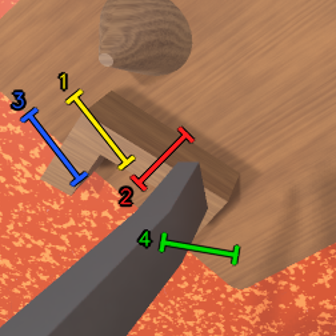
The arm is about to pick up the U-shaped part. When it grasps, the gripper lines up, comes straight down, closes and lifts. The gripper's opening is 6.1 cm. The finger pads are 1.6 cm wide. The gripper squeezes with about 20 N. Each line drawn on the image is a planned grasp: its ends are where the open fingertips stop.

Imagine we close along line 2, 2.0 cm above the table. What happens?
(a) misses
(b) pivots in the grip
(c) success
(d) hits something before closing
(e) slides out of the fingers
c
